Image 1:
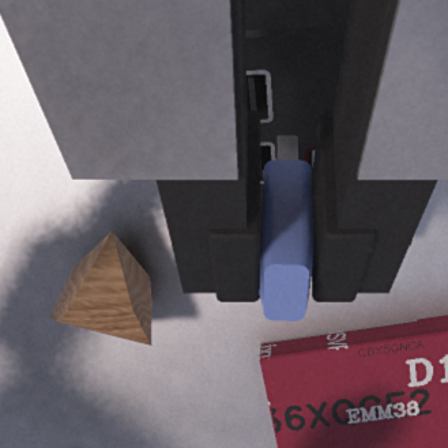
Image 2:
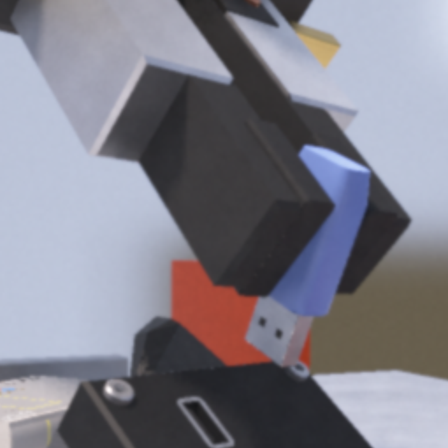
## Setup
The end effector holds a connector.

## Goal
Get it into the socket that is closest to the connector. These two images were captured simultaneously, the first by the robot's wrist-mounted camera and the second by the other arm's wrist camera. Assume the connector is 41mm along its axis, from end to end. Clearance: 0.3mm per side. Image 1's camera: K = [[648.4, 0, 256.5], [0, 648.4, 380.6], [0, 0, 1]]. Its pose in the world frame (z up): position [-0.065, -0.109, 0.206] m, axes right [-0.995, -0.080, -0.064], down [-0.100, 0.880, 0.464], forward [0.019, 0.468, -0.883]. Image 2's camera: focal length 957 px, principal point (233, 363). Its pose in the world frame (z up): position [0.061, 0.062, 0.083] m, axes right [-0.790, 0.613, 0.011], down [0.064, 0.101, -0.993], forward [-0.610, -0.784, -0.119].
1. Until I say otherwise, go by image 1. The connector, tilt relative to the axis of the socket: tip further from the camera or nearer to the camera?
Further

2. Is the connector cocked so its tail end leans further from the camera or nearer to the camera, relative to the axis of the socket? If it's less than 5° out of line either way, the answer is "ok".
Nearer

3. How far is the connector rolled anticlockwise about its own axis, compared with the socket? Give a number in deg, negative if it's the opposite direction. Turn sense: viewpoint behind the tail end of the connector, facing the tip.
-4.0

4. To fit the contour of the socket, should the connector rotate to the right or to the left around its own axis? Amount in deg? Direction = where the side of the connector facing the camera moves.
Left, 4.0°

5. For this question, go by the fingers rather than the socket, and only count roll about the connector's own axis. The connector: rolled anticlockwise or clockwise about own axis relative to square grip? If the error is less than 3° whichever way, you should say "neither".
neither

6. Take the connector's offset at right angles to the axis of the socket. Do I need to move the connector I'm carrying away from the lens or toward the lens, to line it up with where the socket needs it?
I need to move it away from the lens.

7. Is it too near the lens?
Yes
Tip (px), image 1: (286, 161)
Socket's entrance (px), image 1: (256, 97)
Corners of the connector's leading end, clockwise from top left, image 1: (277, 134), (298, 135), (295, 186), (275, 185)
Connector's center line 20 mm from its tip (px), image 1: (286, 218)
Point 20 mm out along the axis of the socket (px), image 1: (253, 166)
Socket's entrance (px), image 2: (205, 422)
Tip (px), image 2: (270, 352)
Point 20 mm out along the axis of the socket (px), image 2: (248, 351)
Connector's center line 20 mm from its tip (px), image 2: (301, 262)
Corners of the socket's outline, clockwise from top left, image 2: (180, 402), (198, 400), (230, 442), (212, 445)
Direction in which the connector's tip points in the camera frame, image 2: [-0.29, 0.88, 0.38]
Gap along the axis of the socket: 19.0 mm
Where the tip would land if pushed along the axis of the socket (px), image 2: (229, 418)
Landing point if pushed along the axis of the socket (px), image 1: (287, 96)
